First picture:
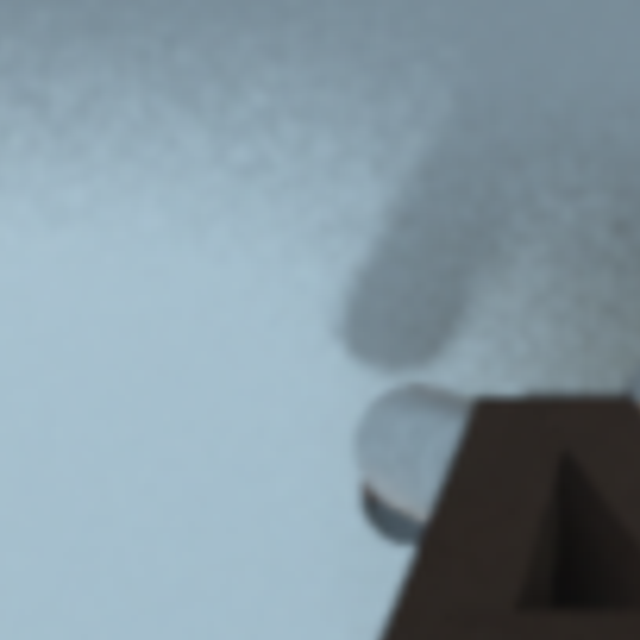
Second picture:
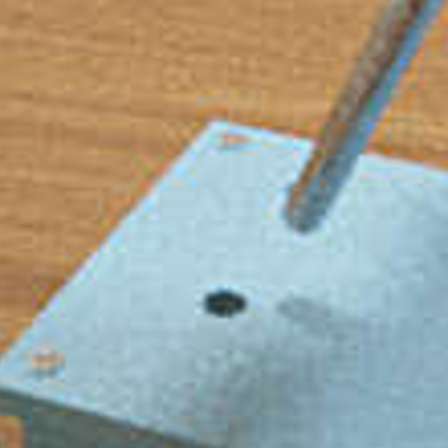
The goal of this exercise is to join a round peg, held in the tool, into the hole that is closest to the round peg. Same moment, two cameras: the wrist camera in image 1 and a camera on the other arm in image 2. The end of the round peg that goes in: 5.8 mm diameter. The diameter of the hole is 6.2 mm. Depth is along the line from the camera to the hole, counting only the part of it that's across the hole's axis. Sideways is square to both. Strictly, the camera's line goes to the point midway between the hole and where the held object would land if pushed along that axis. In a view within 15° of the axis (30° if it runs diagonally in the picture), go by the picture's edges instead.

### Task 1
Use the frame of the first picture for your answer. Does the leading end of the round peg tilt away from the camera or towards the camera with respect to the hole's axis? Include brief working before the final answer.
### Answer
Leading end at x=404, y=441
10 mm back along its center line: x=462, y=465
If it were straight, that would be at x=454, y=547
The difference has a component of 63.7 px towards the camera
At about 20.57 px/mm, that's 63.7 / 20.57 = 3.1 mm
Its rear end leans asin(3.1 / 10) = 18° that way, so its leading end points away from the camera
=> Away
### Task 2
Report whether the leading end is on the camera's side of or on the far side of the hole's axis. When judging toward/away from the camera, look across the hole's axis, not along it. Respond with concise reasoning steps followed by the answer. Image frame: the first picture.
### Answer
The first picture: leading end at x=404, y=441, hole at x=421, y=492
The second picture: leading end at x=295, y=229, hole at x=224, y=303
Let g be the gap along the axis, d the offset away from the first picture's camera, and s the offset to the right in the first picture
s ≈ 0.3 mm
In the first picture it looks -2.4 mm out along the axis: 0.51 g + 0.86 d = -2.4
In the second picture it looks 9.4 mm out along the axis: 0.81 g - 0.1 d - 0.58 s = 9.4
Solving: g = 10.7 mm, d = -9.1 mm
=> Camera's side
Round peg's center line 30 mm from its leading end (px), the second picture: x=392, y=44
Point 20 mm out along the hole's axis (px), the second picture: x=224, y=171
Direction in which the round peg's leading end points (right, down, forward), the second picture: [-0.38, 0.69, 0.62]
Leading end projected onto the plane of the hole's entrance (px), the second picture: x=293, y=297
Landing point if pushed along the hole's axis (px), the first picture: x=356, y=341
